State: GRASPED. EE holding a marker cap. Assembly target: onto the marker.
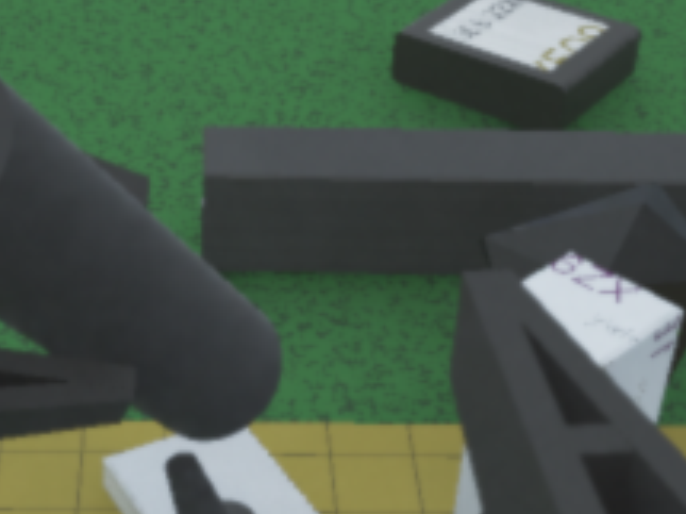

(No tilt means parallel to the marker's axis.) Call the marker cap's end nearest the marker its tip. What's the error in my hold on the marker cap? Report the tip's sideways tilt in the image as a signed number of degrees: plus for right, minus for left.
16°
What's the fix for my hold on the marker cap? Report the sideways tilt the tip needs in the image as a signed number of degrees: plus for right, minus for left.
-16°
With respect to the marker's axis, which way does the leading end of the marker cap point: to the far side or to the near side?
Far side
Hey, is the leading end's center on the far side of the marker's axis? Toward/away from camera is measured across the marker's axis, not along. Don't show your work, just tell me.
Yes
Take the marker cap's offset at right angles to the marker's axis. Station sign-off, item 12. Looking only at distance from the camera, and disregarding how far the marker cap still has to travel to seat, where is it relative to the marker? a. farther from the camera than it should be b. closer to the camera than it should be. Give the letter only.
a
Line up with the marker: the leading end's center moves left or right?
Left
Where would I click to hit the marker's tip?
[180, 462]
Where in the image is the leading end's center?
[213, 370]
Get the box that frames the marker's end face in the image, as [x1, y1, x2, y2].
[163, 451, 197, 474]
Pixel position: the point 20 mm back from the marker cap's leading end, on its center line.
[129, 306]
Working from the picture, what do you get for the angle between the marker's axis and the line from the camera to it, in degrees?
54 deg
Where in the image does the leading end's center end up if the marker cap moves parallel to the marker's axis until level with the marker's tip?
[230, 414]
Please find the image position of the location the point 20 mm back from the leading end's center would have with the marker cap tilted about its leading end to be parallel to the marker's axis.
[155, 212]
